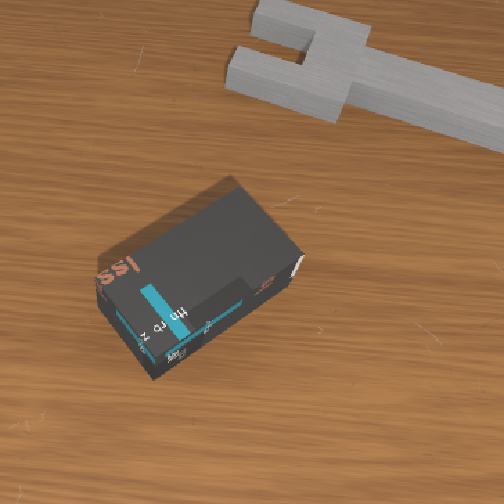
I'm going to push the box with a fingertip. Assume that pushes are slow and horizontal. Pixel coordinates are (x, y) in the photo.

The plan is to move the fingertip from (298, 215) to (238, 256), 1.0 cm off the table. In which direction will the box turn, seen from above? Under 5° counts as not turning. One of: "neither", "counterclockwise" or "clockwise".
neither

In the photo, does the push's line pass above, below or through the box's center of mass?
Through it

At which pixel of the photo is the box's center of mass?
(197, 281)

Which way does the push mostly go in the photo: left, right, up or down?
left
